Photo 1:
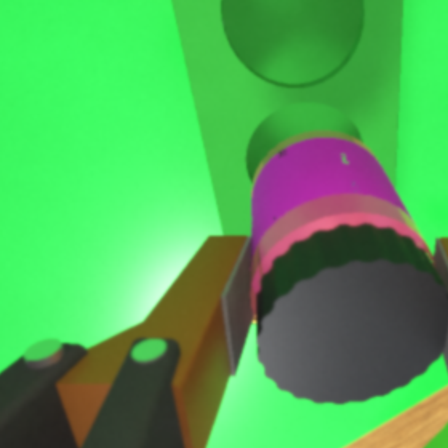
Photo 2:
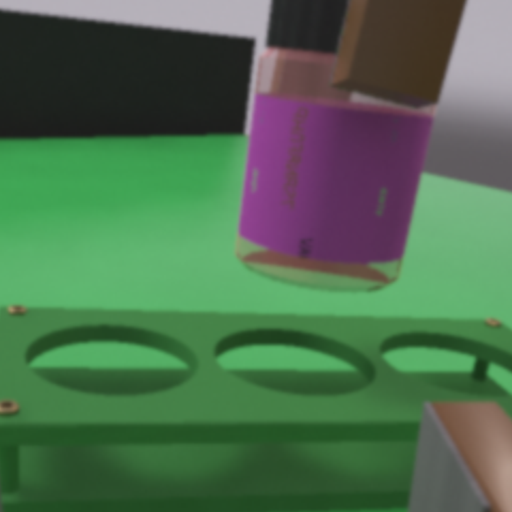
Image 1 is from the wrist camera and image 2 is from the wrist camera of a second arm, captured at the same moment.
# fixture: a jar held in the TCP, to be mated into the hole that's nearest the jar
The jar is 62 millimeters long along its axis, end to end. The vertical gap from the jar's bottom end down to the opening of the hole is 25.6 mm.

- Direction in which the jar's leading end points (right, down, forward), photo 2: [-0.11, 0.92, 0.38]
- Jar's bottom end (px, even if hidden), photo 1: [319, 190]

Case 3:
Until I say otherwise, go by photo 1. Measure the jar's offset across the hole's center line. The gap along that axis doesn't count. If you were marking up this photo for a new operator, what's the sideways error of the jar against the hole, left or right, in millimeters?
Right, 1.1 mm

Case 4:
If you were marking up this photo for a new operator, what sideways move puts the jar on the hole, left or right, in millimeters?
Left, 1.1 mm
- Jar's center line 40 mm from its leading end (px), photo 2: [343, 105]
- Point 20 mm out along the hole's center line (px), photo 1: [314, 186]

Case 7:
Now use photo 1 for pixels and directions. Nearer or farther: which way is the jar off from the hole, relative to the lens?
Nearer

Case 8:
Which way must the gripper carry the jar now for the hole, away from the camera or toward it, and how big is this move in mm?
Away from the camera, 1.2 mm.
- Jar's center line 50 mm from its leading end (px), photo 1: [347, 297]

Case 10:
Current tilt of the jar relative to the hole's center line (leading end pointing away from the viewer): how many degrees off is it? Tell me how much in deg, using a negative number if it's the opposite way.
1

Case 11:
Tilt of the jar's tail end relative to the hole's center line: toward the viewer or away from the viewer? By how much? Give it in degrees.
Toward, 1 degree
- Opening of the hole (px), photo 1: [306, 160]
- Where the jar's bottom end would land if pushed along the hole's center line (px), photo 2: [300, 360]
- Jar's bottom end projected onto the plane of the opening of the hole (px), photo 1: [308, 157]
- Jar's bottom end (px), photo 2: [315, 269]

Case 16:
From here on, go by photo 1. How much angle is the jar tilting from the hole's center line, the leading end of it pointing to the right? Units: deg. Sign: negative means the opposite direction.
1
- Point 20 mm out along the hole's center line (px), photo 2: [305, 289]
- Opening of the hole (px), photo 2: [294, 359]

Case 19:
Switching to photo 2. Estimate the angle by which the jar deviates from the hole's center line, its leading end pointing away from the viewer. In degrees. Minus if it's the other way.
-1
